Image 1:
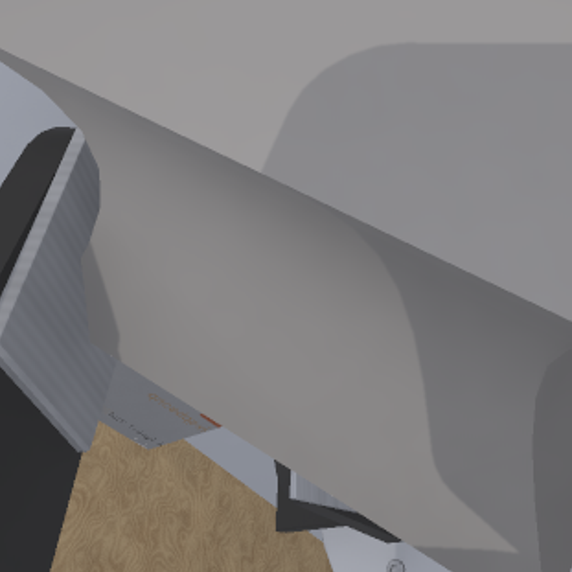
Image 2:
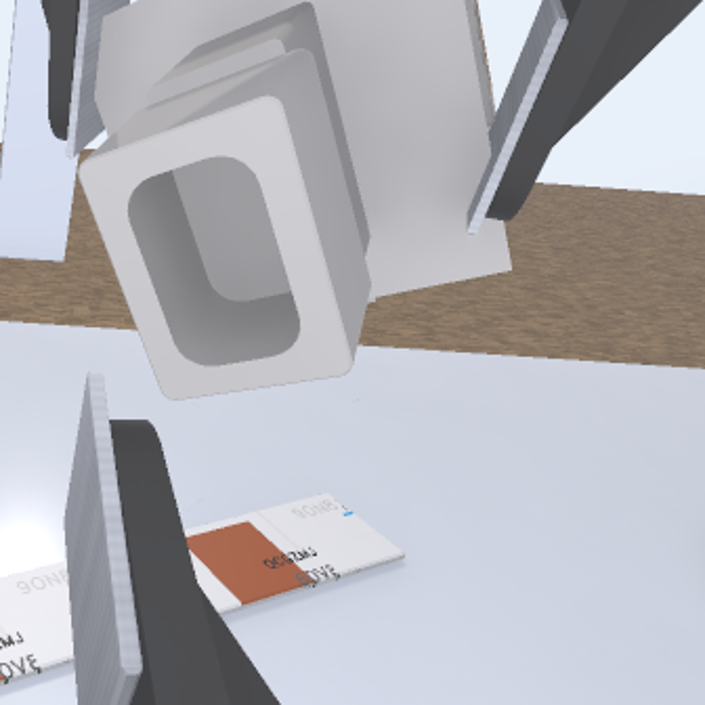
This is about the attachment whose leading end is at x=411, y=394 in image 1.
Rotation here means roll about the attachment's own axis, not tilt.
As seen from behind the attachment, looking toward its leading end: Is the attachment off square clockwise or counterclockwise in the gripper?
Clockwise
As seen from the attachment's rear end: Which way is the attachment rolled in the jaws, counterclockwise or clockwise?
Clockwise
